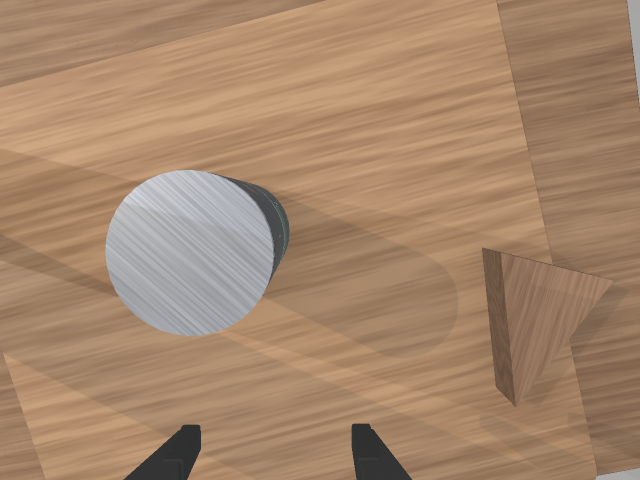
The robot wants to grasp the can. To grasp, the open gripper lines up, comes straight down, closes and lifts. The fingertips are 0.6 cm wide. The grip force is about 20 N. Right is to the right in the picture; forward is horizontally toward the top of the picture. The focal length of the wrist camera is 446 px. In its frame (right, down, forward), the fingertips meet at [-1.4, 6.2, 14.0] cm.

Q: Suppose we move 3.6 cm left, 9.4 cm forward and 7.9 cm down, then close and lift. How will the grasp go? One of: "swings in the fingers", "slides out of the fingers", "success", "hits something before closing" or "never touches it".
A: never touches it
